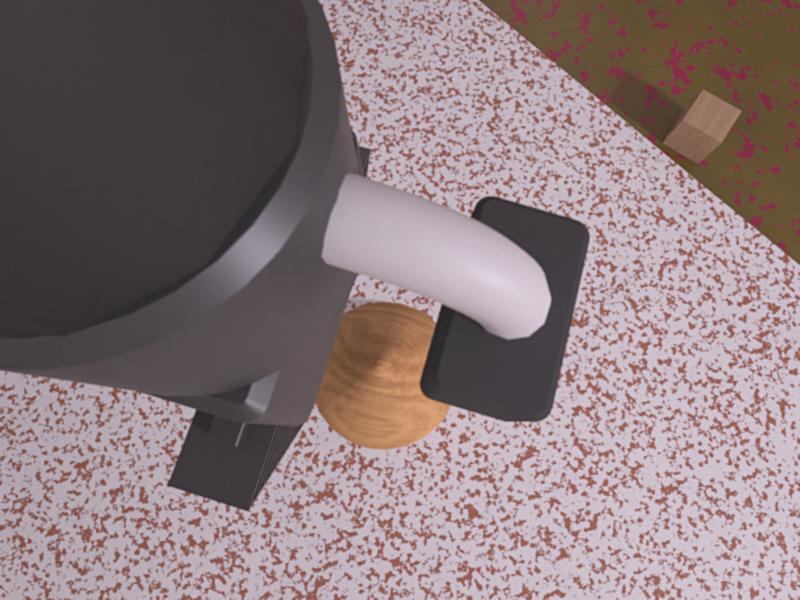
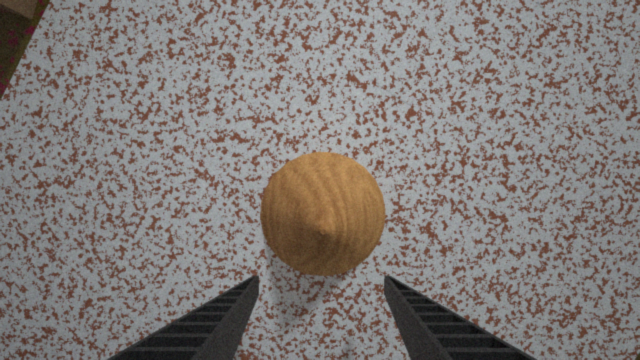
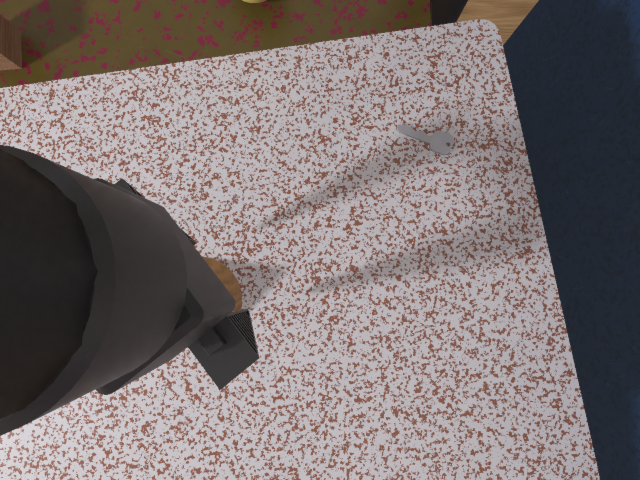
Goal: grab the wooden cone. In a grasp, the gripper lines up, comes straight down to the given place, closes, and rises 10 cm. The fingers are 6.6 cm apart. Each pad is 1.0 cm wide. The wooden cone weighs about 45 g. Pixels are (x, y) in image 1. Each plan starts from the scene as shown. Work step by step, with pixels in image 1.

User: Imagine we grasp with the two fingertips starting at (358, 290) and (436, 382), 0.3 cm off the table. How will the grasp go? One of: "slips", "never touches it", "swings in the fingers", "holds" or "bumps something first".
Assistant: Way in: a finger hits the wooden cone at (430, 386).
Answer: bumps something first

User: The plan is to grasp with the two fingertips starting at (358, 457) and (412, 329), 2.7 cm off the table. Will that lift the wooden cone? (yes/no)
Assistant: Way in: clear.
The fingers overlap it by 1.6 cm from their tips.
They meet a corner or a slope.
That's too steep for friction to hold.
Answer: no
